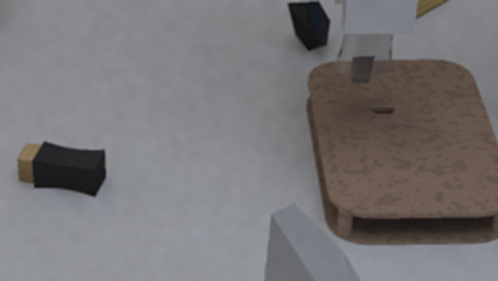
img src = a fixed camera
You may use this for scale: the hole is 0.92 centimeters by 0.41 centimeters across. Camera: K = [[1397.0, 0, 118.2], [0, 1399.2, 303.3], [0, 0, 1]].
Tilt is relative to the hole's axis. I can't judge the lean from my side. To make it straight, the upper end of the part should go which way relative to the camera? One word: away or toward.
away
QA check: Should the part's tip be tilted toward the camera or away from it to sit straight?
The tip should be tilted 30° toward the camera.
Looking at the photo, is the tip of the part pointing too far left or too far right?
It's pointing too far left.
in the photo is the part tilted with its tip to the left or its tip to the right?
left
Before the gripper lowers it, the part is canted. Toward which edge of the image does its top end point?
Right
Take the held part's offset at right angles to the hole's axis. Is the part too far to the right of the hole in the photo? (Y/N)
N
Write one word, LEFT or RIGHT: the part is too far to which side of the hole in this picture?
LEFT
